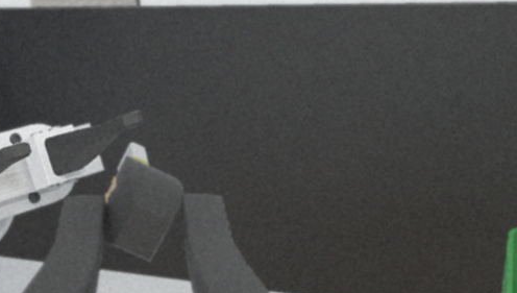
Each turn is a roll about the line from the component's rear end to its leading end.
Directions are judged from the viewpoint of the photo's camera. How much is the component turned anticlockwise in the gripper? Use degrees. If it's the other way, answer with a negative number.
-27
